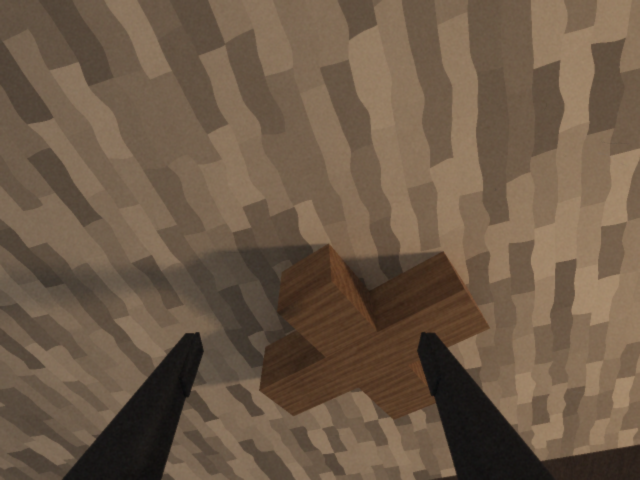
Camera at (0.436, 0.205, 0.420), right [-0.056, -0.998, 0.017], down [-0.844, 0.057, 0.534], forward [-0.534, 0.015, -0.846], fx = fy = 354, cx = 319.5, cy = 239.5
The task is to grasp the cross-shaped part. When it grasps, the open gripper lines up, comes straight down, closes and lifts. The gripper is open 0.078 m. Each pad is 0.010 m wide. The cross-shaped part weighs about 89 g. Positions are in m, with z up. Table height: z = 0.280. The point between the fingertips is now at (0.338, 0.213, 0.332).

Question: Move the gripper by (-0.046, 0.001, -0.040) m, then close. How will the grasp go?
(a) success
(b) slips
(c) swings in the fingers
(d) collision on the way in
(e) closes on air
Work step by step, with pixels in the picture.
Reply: Open fingertips: (241, 342) and (389, 341)
Their height above the table: 0.011 m
Way in: a finger hits the cross-shaped part at (396, 370).
Answer: d

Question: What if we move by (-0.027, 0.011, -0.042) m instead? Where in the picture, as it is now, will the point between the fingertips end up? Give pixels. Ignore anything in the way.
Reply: (292, 315)

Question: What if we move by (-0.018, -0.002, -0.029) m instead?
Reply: (317, 319)
